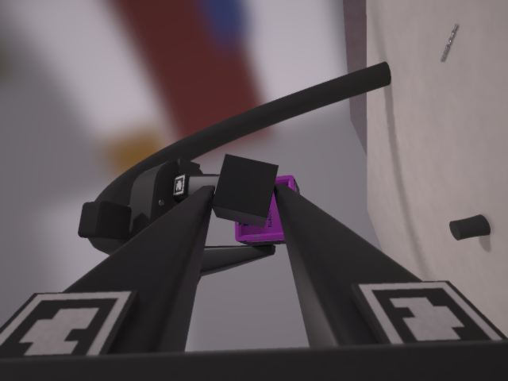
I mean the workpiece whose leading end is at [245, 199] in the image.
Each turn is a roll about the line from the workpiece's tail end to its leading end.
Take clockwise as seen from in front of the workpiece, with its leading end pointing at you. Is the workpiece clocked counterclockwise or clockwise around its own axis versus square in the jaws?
counterclockwise
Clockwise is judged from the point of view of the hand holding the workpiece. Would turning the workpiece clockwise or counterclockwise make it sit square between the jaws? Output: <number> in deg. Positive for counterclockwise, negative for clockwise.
14
